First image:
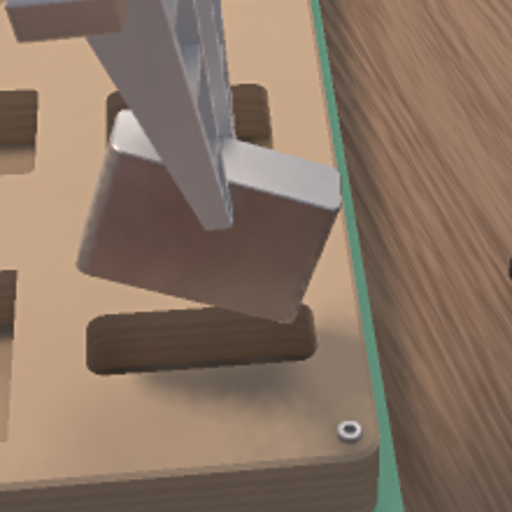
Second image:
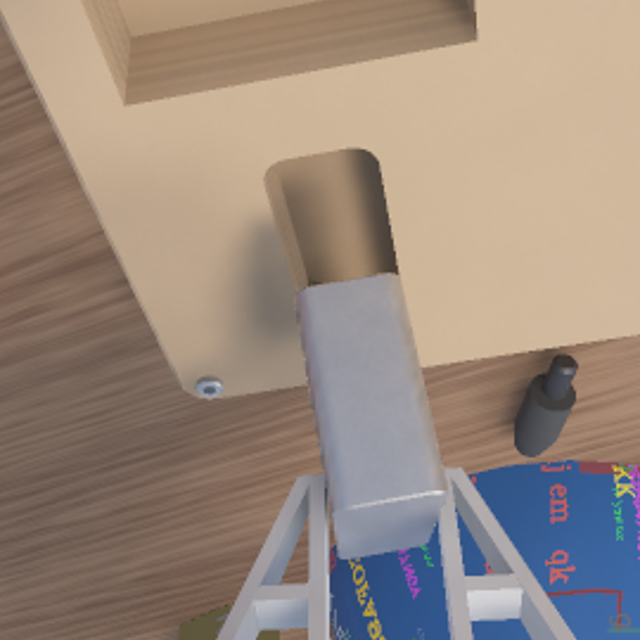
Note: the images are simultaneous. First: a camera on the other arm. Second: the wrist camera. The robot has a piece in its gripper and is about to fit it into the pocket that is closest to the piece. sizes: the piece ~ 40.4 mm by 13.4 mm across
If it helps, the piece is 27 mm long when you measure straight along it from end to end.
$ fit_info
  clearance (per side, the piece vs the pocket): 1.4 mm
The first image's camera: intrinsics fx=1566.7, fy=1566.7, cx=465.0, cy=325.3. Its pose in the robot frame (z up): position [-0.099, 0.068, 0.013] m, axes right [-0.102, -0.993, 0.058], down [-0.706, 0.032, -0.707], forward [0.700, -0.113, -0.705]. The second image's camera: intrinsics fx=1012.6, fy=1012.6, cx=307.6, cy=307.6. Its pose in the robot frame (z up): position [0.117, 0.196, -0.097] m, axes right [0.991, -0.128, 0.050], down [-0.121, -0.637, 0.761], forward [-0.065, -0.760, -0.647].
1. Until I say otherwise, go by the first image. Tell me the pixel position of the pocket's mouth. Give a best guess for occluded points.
(201, 337)

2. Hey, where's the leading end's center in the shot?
(188, 277)

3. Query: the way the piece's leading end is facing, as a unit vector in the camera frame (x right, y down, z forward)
[-0.37, 0.73, 0.57]

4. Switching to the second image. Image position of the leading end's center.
(348, 335)

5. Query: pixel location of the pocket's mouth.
(342, 260)

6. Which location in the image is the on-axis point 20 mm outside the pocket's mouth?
(352, 366)

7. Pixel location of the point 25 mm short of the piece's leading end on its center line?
(383, 513)

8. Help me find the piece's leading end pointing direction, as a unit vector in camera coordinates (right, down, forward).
[-0.17, -0.91, 0.37]

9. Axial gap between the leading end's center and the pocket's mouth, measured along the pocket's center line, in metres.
0.0157 m

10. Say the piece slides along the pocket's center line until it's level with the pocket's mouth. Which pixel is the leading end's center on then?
(340, 254)

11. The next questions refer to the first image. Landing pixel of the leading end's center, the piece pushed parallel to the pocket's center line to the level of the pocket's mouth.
(194, 338)

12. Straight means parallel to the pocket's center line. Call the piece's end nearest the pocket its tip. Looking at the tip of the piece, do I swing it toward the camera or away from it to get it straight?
Away

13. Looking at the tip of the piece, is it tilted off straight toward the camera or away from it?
Toward

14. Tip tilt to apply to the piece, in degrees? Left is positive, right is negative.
-19°

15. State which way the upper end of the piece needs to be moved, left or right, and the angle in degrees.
Left, 19 degrees

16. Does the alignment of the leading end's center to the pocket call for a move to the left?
No

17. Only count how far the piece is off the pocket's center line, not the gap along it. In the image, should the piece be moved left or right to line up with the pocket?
Right

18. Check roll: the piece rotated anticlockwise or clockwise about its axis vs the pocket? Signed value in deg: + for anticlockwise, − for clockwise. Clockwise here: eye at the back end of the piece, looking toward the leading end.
-6
